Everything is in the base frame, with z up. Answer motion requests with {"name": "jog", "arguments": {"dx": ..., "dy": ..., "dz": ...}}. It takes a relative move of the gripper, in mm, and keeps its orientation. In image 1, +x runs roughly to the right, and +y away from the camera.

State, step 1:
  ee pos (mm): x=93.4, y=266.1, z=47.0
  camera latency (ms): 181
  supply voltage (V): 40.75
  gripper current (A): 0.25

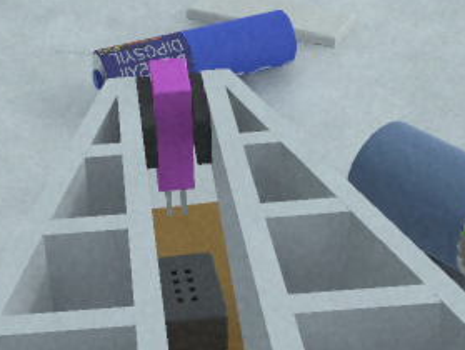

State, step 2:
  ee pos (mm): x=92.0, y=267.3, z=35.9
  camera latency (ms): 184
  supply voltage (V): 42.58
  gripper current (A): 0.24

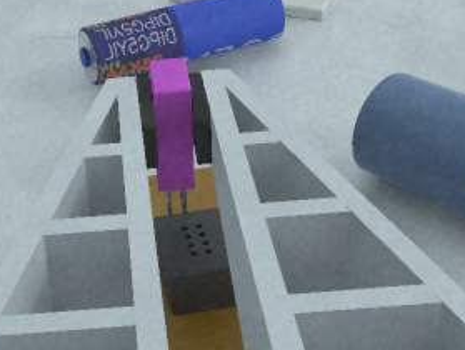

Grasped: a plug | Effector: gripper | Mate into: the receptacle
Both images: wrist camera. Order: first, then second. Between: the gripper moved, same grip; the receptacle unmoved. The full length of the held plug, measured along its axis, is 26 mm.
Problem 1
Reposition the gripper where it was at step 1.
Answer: {"name": "jog", "arguments": {"dx": 1.4, "dy": -1.2, "dz": 11.1}}
